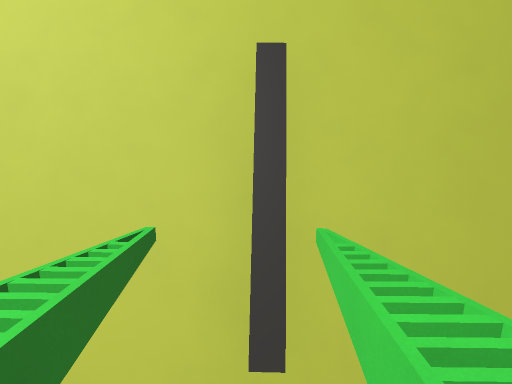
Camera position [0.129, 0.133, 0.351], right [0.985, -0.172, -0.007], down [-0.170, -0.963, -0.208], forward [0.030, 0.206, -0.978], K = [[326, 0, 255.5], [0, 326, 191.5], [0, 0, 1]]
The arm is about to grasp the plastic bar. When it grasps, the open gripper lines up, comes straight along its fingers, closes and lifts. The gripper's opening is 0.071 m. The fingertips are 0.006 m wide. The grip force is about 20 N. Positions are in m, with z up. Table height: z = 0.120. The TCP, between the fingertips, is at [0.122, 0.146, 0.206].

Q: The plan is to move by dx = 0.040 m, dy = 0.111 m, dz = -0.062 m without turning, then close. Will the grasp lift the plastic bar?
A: Yes

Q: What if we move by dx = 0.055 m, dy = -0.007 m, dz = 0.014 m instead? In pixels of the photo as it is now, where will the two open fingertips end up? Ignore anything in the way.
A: [282, 225] and [460, 226]

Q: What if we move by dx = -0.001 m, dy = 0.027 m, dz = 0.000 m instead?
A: [146, 175] and [300, 176]

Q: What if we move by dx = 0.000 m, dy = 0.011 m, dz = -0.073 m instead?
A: [187, 226] and [293, 227]

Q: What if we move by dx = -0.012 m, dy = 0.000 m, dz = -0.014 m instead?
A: [139, 240] and [285, 241]
